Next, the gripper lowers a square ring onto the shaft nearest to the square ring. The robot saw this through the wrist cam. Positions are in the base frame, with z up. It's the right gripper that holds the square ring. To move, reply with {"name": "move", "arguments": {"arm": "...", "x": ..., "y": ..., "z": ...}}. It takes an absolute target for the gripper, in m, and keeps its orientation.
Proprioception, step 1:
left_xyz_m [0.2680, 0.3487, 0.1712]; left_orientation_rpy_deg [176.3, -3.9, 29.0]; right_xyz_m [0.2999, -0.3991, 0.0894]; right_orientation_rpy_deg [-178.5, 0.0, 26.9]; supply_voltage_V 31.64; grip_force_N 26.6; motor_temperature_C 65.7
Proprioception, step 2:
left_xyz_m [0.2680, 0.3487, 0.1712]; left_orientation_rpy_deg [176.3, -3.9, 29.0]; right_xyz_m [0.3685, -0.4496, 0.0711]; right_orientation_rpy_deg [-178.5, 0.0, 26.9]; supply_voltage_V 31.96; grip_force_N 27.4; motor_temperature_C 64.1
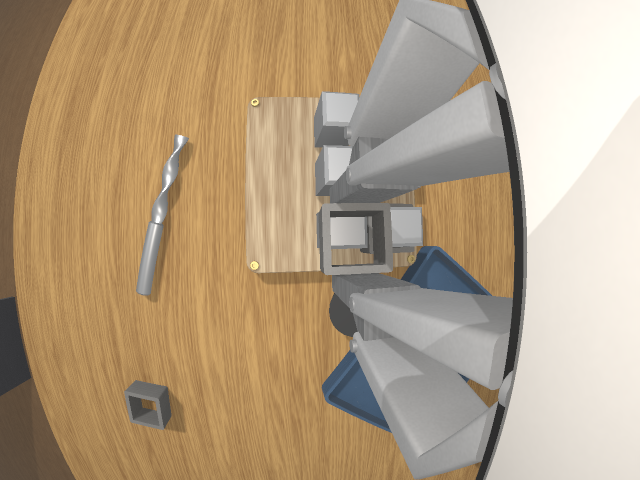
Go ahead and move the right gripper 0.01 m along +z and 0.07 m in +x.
{"name": "move", "arguments": {"arm": "right", "x": 0.4385, "y": -0.4496, "z": 0.0811}}
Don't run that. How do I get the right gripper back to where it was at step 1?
{"name": "move", "arguments": {"arm": "right", "x": 0.2999, "y": -0.3991, "z": 0.0894}}
